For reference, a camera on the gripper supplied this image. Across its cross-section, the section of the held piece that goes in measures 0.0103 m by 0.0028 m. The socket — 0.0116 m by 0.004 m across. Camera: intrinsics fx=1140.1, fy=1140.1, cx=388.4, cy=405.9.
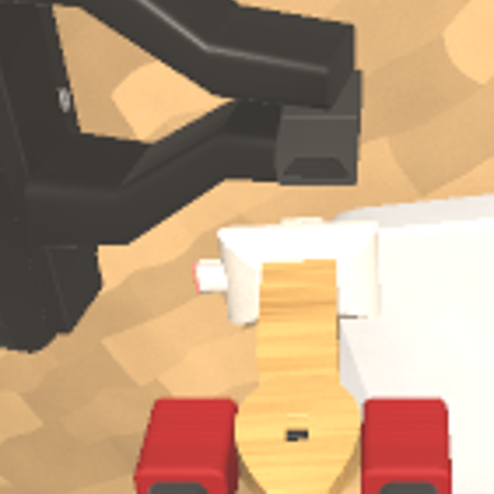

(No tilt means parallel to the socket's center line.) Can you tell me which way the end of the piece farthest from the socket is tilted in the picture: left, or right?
Right
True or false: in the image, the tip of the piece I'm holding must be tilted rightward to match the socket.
True
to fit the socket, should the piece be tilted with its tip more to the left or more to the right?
right
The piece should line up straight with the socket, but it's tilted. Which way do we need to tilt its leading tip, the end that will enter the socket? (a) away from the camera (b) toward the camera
b
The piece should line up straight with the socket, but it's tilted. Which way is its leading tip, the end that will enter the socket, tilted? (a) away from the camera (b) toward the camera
a
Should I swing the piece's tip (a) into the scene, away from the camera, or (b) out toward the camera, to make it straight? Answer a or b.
b
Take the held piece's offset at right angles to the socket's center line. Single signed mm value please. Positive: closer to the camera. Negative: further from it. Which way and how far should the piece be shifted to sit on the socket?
-1
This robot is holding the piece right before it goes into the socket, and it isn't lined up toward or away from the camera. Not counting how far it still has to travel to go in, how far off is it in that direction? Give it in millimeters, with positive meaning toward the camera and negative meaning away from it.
+1 mm
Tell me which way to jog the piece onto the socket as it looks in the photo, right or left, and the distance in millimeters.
Right, 1 millimeter
